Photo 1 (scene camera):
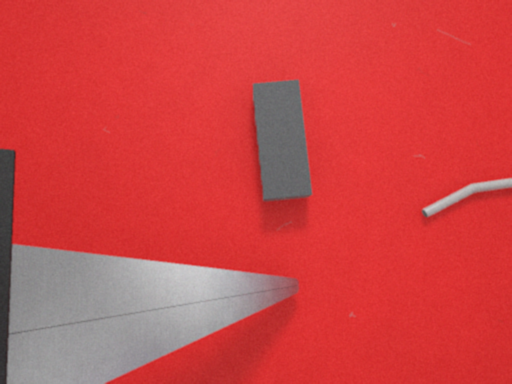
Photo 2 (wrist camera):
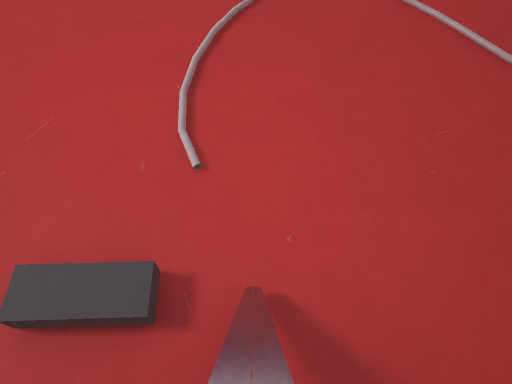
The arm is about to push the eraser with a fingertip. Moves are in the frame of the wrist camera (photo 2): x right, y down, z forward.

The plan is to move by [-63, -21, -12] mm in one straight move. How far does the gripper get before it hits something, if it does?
All the way

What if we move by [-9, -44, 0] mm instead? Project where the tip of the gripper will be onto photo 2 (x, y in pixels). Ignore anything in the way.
[233, 189]

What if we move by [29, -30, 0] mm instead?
[320, 221]
